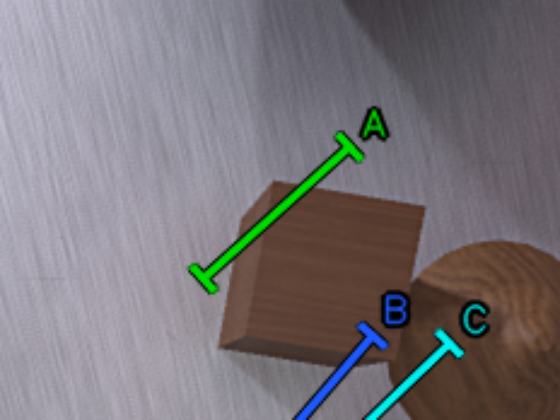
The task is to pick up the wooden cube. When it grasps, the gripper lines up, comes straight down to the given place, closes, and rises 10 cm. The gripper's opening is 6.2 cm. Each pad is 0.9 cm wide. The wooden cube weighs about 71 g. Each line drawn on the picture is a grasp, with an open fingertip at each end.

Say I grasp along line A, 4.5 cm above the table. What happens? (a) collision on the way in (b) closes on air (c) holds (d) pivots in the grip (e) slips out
e
